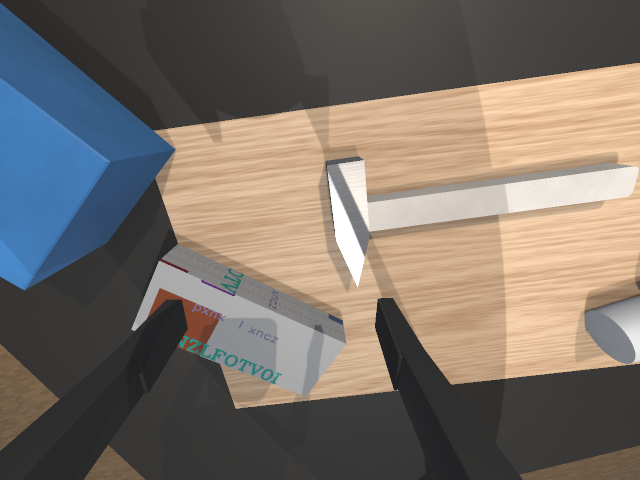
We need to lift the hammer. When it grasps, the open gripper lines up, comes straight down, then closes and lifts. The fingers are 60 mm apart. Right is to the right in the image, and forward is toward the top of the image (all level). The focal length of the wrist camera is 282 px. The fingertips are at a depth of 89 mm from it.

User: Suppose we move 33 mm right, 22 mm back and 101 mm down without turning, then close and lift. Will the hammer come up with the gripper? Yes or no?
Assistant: Yes

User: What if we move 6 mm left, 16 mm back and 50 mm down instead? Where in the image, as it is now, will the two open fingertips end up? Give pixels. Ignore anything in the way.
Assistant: (220, 277) and (340, 277)

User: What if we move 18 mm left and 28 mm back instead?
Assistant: (147, 381) and (319, 379)
